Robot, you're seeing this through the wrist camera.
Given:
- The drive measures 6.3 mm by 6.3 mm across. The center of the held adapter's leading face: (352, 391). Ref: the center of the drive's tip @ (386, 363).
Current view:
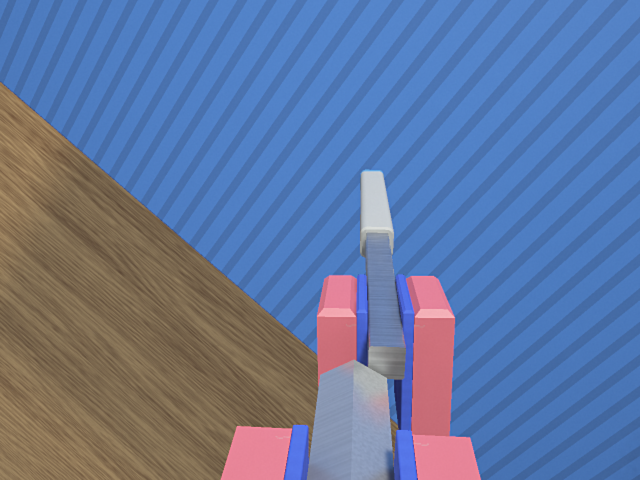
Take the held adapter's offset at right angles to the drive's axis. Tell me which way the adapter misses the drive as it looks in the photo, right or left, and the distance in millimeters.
Left, 6.0 millimeters

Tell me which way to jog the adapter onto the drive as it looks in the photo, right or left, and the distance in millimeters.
Right, 6.0 millimeters

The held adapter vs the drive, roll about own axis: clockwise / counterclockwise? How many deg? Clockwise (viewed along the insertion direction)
Counterclockwise, 30 degrees

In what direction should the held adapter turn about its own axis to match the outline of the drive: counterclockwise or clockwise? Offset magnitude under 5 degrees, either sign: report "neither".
Clockwise

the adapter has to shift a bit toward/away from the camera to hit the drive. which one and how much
toward, 5.5 mm

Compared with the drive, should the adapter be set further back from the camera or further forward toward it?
Further forward
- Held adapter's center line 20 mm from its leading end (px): (350, 473)
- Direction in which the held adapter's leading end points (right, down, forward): [0.07, -0.32, 0.95]
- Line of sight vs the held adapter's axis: 34 degrees

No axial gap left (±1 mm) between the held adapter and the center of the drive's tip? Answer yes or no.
Yes
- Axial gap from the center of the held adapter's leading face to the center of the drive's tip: 0.3 mm
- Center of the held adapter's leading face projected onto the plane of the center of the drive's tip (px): (352, 390)
